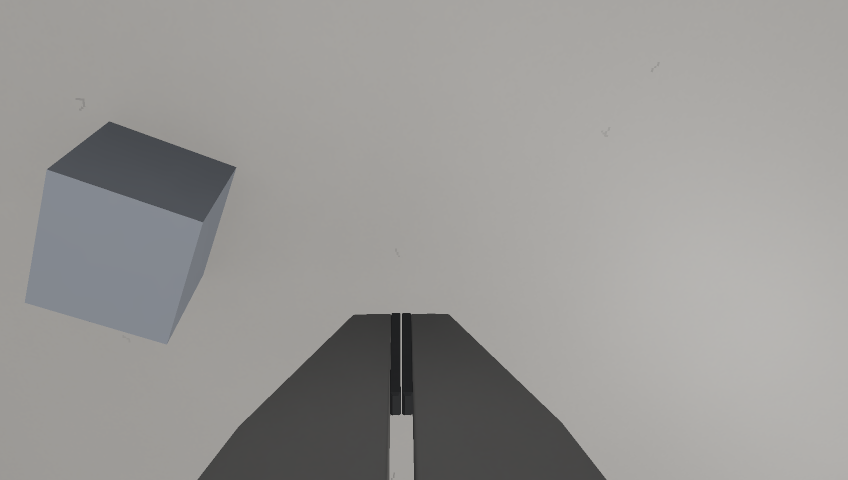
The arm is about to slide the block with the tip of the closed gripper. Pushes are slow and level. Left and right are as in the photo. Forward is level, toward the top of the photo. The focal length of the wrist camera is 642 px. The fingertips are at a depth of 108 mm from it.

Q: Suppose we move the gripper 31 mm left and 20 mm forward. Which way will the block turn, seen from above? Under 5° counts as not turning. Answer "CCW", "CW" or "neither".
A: CCW

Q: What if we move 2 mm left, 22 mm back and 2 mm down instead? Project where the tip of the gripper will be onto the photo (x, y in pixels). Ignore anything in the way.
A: (395, 412)
